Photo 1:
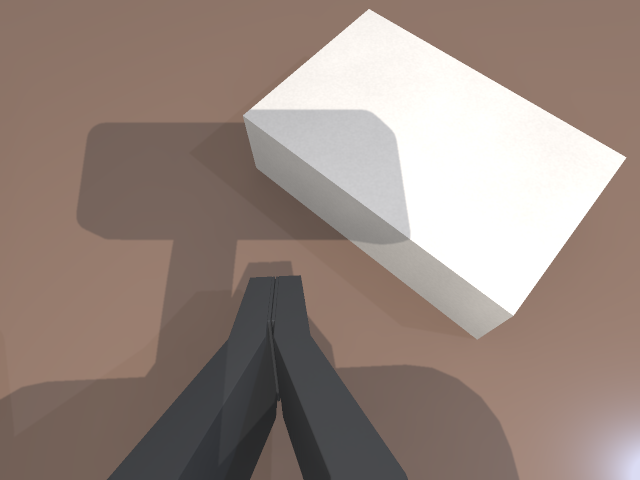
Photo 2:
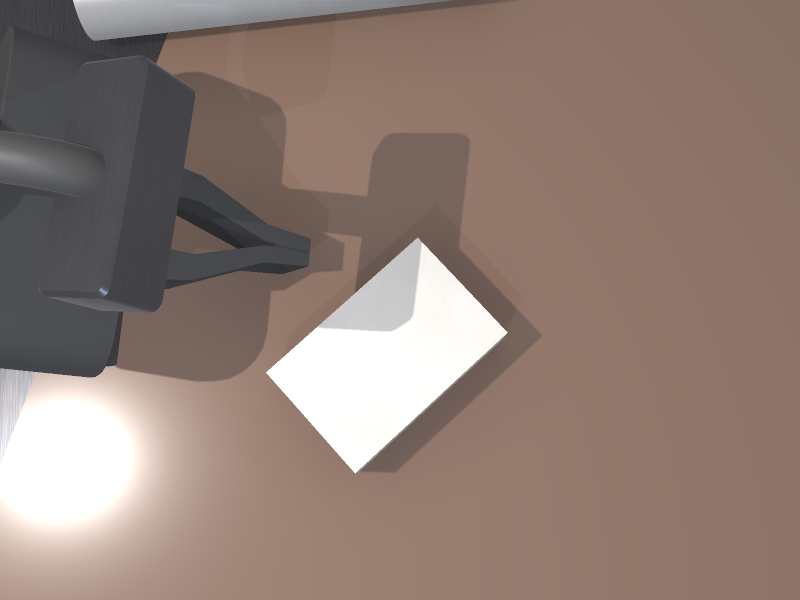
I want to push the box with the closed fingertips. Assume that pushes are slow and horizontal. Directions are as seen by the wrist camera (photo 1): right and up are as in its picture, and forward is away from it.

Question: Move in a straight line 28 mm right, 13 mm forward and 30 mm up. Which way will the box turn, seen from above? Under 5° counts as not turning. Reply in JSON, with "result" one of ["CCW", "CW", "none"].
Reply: {"result": "none"}

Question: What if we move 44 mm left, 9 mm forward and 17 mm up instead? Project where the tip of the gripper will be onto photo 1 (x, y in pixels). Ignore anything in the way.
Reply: [118, 245]

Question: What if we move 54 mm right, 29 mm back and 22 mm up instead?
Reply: [566, 221]

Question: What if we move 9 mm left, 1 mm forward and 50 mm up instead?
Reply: [242, 115]
